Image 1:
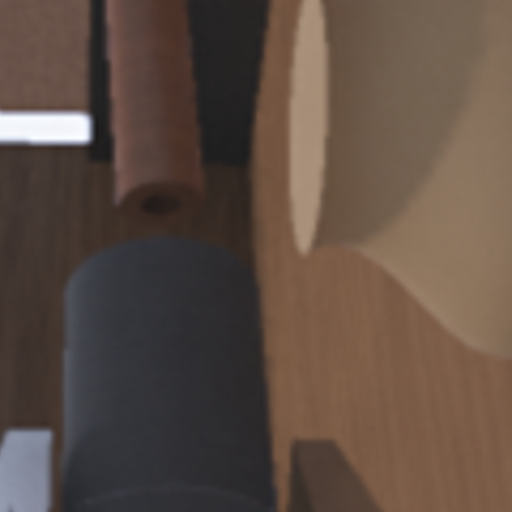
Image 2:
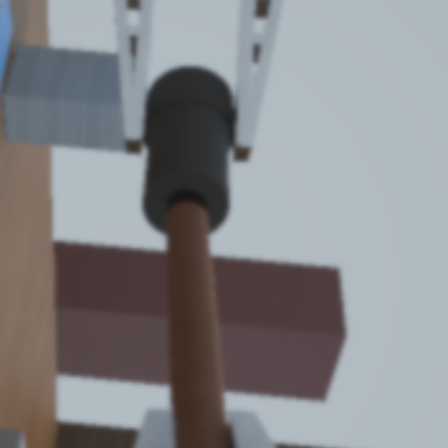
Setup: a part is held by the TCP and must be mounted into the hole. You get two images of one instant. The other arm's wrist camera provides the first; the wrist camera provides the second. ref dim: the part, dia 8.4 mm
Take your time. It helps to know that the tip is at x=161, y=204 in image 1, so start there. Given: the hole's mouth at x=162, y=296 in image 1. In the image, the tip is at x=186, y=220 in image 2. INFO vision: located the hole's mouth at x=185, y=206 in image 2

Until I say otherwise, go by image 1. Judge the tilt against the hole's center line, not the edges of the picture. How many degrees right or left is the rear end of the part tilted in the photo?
2° left.
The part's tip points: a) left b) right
b
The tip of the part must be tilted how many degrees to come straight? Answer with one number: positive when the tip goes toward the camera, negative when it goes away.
+7°
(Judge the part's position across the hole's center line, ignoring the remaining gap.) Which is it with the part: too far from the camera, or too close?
Too close to the camera, 3 mm.
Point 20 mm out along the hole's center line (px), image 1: x=158, y=140
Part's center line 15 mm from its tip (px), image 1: x=151, y=82
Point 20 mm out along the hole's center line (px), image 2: x=183, y=270
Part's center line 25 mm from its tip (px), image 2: x=191, y=296
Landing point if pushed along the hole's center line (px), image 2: x=187, y=194
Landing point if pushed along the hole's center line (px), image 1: x=163, y=275
